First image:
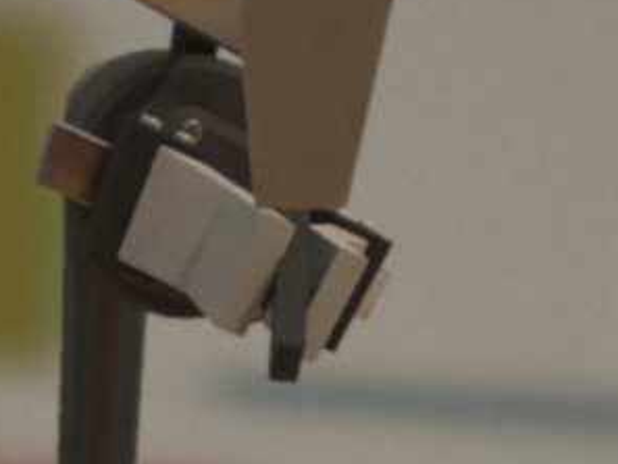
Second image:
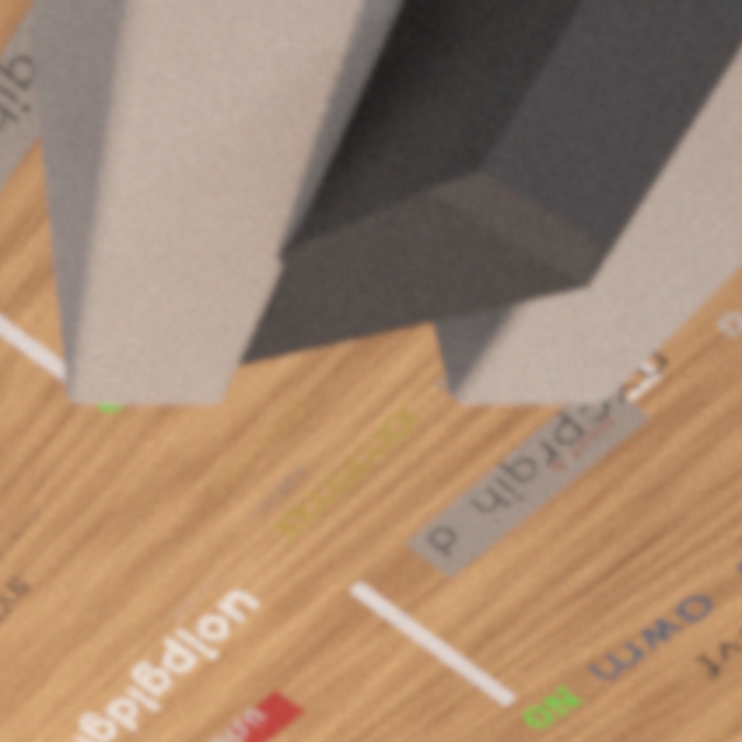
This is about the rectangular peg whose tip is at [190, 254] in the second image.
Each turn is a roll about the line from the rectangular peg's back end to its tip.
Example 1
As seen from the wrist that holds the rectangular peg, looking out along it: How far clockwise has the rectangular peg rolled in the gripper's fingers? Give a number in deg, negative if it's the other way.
27
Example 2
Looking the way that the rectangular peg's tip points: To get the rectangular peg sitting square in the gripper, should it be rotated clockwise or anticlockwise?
Anticlockwise
